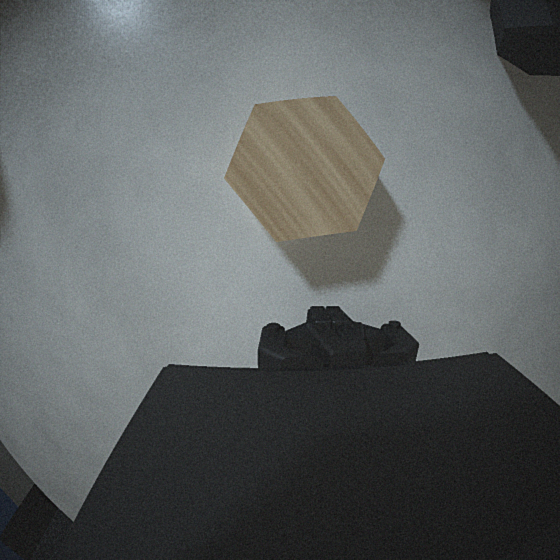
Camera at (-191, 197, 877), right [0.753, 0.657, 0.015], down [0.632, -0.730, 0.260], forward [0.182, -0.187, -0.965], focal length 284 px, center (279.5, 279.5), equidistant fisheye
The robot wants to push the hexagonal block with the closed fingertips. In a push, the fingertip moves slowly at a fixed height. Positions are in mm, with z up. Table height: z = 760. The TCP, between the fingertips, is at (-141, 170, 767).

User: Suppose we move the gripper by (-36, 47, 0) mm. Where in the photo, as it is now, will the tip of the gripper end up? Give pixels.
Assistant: (339, 190)

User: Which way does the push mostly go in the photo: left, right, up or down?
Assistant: up

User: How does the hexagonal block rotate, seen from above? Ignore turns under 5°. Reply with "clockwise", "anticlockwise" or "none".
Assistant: anticlockwise
